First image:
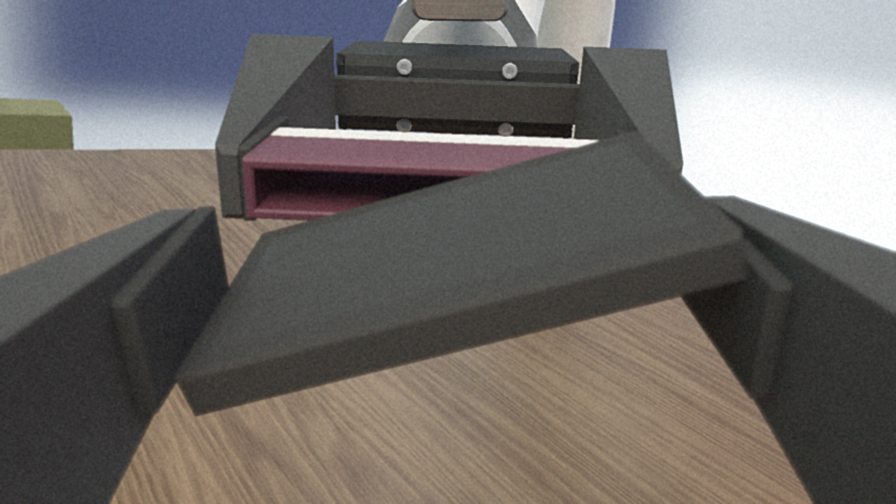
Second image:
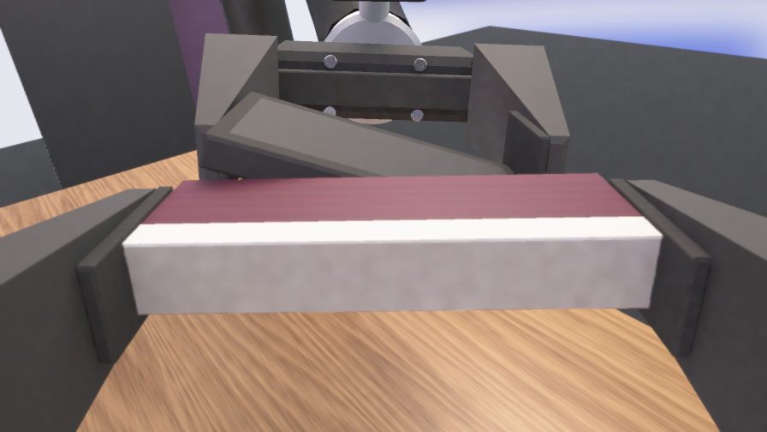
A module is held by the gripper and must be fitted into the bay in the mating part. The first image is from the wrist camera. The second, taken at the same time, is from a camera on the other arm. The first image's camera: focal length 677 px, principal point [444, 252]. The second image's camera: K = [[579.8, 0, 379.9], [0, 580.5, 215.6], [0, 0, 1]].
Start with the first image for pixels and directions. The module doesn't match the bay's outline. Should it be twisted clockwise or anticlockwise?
clockwise

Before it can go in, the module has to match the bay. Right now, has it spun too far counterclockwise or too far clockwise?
counterclockwise

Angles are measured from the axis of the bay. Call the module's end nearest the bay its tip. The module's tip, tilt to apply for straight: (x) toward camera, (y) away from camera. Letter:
y

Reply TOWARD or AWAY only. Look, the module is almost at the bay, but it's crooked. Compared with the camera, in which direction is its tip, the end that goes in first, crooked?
TOWARD

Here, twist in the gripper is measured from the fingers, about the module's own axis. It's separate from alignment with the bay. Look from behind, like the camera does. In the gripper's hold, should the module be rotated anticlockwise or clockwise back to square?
It should be rotated clockwise by 15 degrees.

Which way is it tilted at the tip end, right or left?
left

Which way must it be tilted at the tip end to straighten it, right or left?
right

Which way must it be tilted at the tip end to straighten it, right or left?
right
